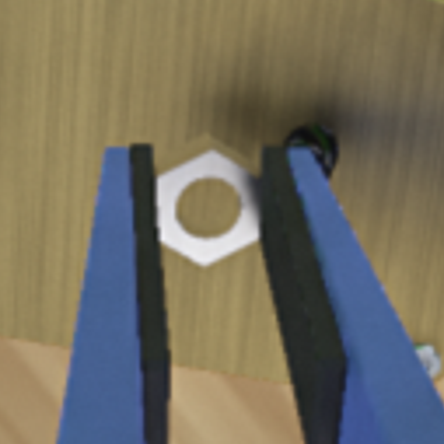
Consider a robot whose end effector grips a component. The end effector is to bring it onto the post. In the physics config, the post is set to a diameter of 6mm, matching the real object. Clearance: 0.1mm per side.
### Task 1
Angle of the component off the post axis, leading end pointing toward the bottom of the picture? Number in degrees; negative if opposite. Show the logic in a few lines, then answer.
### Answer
Leading end at (201, 188)
10 mm back along its center line: (215, 229)
If it were straight, that would be at (178, 216)
The difference has a component of 13.1 px toward the bottom of the picture
At about 11.11 px/mm, that's 13.1 / 11.11 = 1.2 mm
Its back end leans asin(1.2 / 10) = 7° that way, so its leading end points toward the top of the picture
Final answer: -7
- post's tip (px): (299, 172)
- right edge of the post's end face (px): (329, 173)
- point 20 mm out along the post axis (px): (268, 226)
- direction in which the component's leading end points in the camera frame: [-0.13, -0.40, 0.91]
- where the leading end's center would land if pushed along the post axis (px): (214, 173)
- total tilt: 20°
